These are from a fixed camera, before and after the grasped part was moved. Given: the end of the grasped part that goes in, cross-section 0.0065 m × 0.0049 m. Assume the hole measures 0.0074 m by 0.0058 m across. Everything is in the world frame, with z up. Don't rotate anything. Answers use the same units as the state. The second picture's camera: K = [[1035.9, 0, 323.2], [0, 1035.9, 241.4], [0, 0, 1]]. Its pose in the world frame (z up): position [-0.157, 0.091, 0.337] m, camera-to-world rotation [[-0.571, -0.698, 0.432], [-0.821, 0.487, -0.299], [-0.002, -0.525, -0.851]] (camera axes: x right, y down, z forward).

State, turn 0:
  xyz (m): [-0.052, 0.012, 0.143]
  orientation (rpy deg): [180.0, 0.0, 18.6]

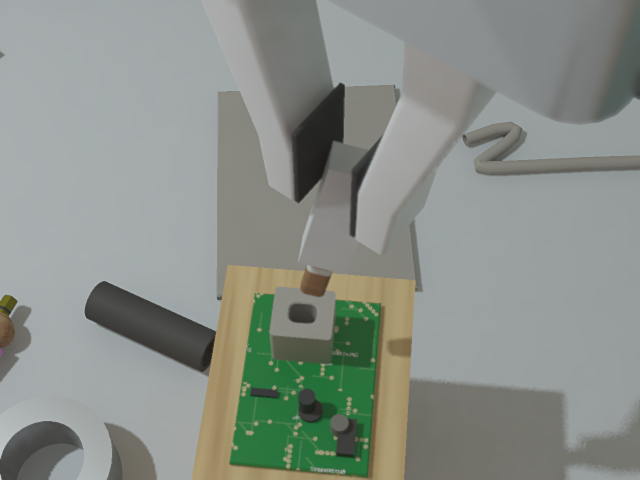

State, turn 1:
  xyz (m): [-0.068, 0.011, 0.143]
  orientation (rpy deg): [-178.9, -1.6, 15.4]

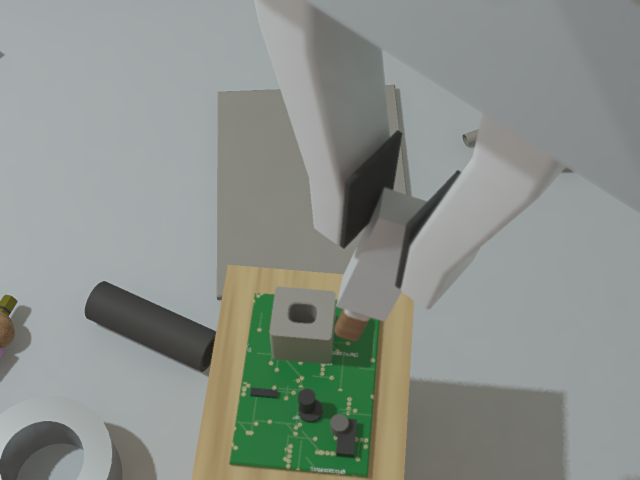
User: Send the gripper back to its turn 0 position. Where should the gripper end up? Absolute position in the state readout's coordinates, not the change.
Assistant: [-0.052, 0.012, 0.143]
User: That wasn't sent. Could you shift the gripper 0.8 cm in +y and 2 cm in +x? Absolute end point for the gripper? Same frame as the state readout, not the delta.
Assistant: [-0.048, 0.019, 0.143]
